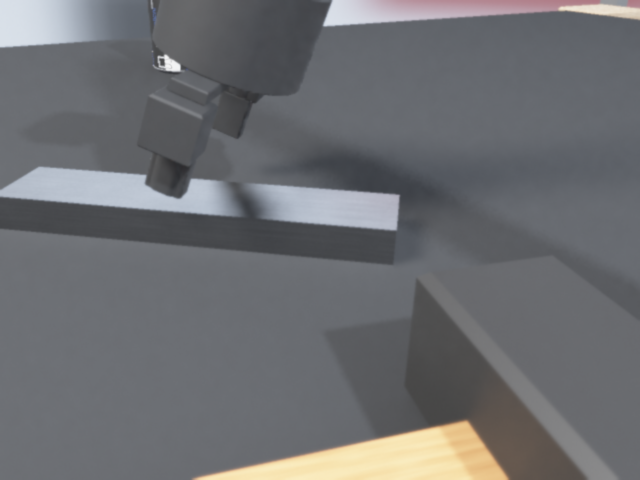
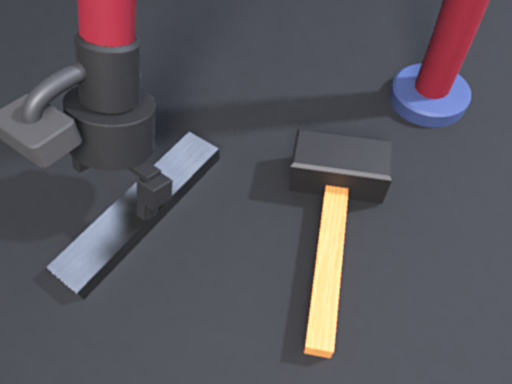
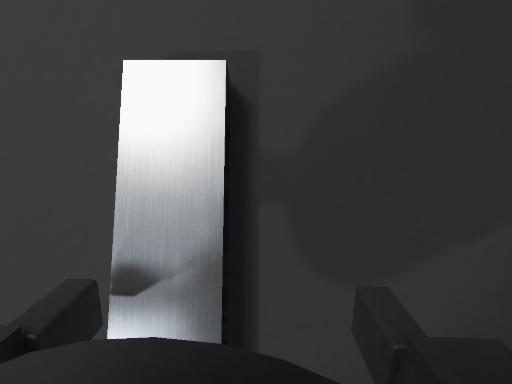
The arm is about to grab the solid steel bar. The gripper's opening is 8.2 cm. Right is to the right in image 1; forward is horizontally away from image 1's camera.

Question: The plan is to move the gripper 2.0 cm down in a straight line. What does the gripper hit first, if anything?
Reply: The solid steel bar
